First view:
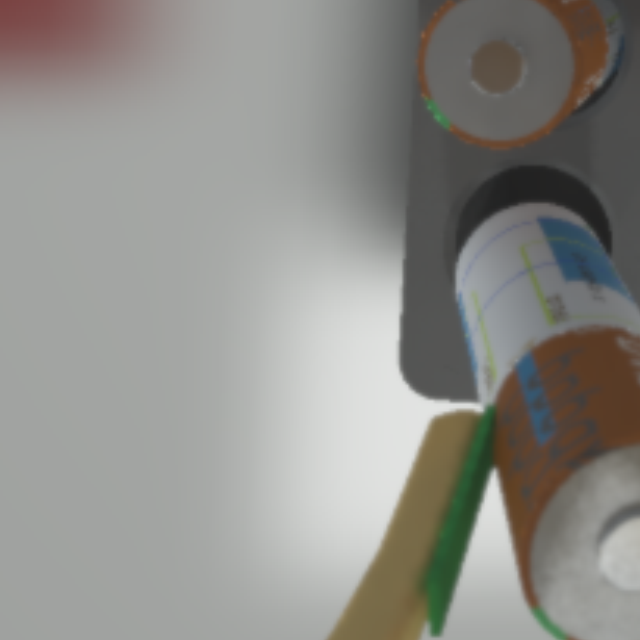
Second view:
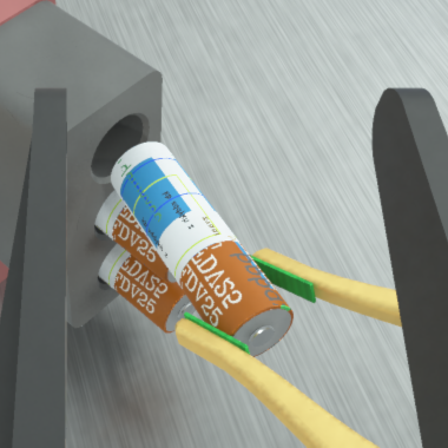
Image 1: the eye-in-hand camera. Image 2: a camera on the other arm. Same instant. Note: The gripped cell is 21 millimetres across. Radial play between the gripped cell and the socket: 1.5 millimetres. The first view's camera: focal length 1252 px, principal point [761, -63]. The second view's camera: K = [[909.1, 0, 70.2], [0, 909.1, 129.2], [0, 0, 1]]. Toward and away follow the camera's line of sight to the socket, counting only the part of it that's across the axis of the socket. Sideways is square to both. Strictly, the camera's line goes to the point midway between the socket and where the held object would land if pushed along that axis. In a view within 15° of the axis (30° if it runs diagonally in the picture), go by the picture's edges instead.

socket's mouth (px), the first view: [531, 245]
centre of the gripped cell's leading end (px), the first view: [530, 274]
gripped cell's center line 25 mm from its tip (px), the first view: [558, 344]
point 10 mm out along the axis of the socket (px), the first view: [518, 263]
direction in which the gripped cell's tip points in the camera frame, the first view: [-0.31, -0.09, 0.95]
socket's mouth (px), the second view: [120, 148]
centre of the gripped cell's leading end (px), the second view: [140, 167]
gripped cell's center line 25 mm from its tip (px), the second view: [178, 220]
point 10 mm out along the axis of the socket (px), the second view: [142, 165]
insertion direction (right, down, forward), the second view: [-0.68, -0.50, 0.54]
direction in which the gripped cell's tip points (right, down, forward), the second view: [-0.40, -0.60, 0.69]
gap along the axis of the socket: 11 mm
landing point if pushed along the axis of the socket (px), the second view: [116, 149]
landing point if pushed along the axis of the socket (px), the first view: [544, 254]
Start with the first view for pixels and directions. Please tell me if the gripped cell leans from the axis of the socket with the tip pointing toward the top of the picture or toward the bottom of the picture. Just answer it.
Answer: up
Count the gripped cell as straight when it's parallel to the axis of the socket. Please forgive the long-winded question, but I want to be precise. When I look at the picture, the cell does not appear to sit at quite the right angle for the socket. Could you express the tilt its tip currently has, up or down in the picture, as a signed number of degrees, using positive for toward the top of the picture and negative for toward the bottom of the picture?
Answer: +4.7°
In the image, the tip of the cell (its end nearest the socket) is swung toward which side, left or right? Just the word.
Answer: left
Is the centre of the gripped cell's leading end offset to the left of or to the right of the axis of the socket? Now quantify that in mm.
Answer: right, 2 mm
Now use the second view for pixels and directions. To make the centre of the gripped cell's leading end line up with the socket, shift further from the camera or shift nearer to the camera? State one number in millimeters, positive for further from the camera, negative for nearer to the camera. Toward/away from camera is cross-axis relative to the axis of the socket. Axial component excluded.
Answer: 2
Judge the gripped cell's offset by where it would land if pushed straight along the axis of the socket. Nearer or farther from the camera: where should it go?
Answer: farther
